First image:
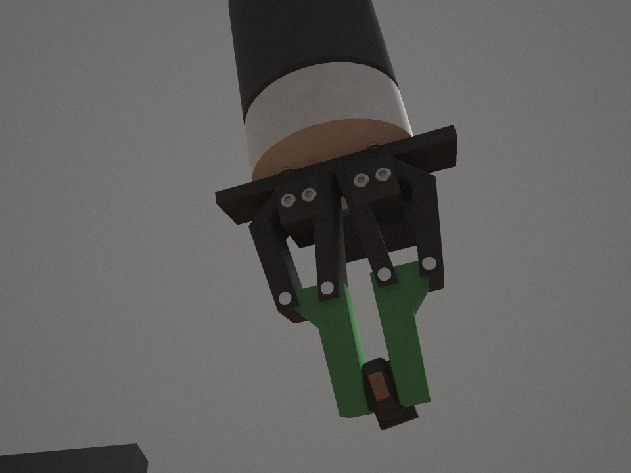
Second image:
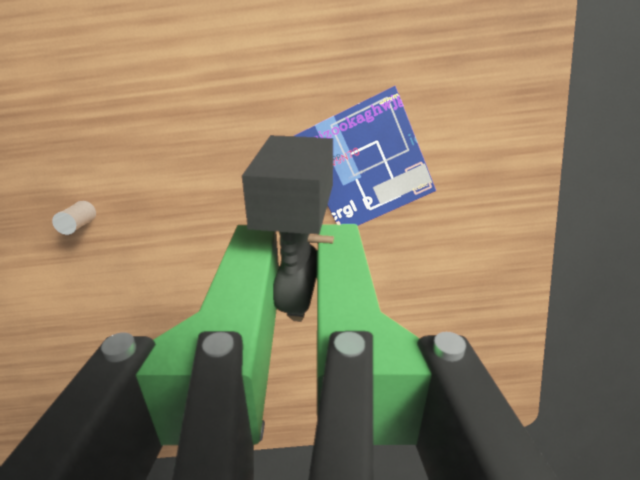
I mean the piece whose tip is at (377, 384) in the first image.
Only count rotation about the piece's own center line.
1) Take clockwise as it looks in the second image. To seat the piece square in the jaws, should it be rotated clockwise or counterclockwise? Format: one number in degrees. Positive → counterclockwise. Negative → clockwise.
8

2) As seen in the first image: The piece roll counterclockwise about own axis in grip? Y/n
Yes

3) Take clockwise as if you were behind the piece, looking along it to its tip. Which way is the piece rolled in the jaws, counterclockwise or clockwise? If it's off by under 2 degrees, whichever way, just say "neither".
Clockwise
